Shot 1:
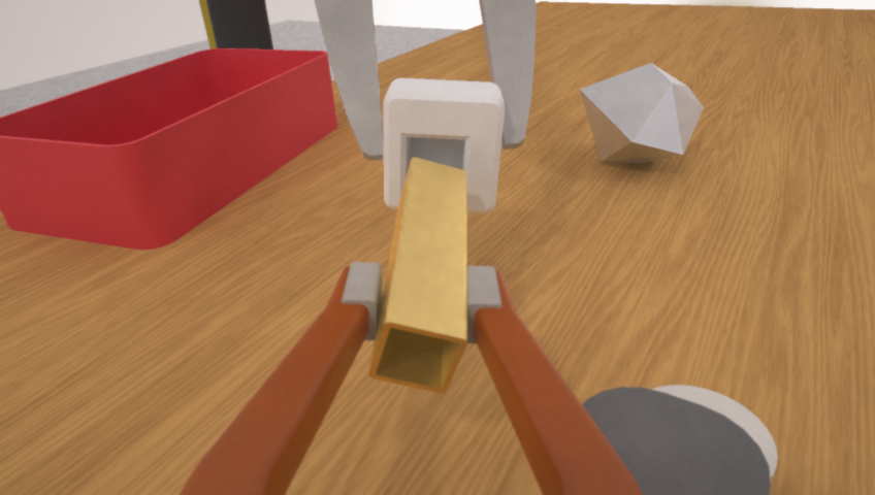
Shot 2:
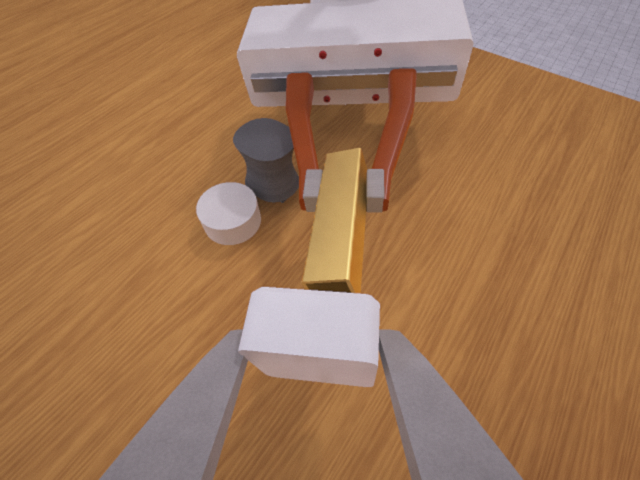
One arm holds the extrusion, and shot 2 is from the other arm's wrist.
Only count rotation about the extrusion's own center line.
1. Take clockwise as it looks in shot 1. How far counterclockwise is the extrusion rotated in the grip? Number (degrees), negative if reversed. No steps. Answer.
-13
